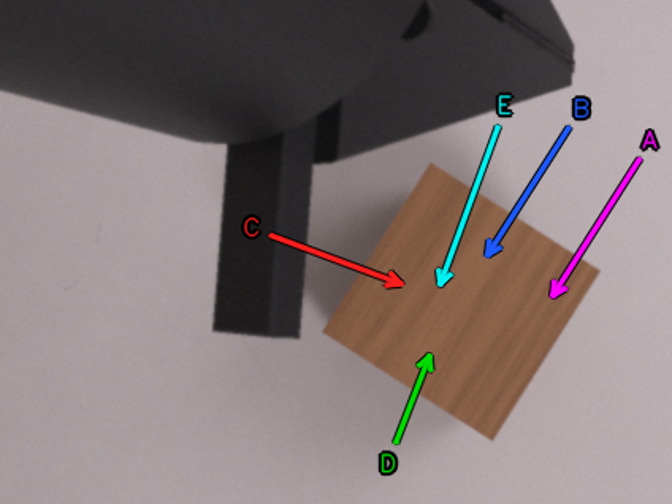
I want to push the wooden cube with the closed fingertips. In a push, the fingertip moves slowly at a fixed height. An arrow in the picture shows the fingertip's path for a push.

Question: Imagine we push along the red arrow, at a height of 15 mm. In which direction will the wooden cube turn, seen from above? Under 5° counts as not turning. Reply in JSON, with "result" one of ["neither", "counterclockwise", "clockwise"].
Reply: {"result": "neither"}
